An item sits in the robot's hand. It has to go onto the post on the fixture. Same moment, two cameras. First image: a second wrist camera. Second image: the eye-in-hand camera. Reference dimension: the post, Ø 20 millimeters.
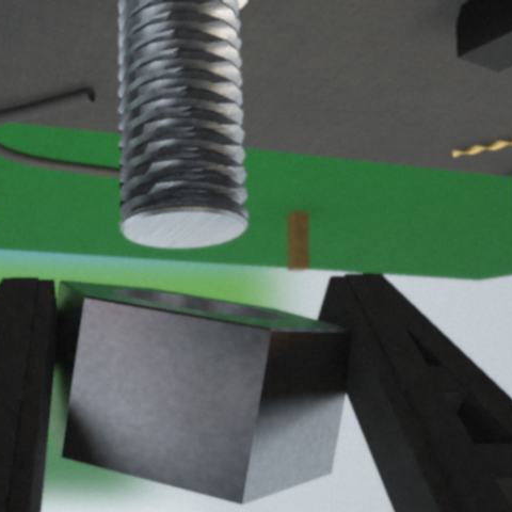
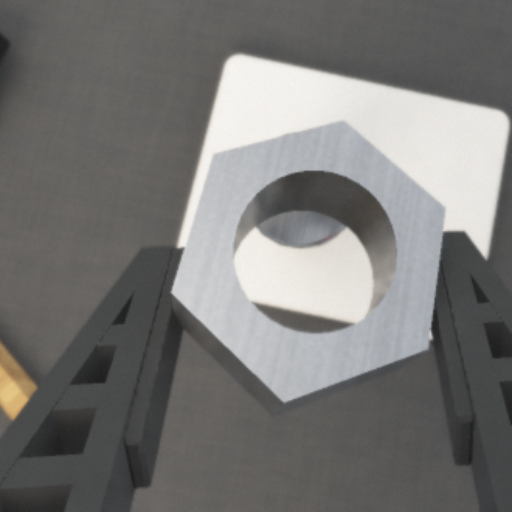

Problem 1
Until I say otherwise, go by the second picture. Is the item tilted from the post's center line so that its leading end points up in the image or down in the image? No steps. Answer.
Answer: Down

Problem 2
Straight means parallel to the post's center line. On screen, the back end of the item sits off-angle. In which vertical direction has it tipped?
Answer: Up

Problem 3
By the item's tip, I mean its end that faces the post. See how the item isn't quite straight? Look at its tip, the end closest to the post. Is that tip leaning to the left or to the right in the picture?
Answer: Left

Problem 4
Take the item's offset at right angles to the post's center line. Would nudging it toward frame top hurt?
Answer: No

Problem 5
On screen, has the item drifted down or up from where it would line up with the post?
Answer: Down

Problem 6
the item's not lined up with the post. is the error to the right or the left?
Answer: to the right

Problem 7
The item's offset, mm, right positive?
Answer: 0.9 mm

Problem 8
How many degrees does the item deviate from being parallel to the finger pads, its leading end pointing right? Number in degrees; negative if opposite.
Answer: -9
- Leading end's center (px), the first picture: (197, 303)
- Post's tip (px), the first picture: (183, 231)
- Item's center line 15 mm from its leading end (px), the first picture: (178, 421)
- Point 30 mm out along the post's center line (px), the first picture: (187, 434)
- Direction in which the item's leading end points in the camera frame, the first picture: [0.15, -0.99, -0.06]
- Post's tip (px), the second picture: (301, 188)
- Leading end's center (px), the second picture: (302, 280)
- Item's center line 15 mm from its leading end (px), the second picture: (314, 252)
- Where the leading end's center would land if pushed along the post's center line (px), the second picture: (304, 276)
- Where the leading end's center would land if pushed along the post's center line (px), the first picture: (194, 198)
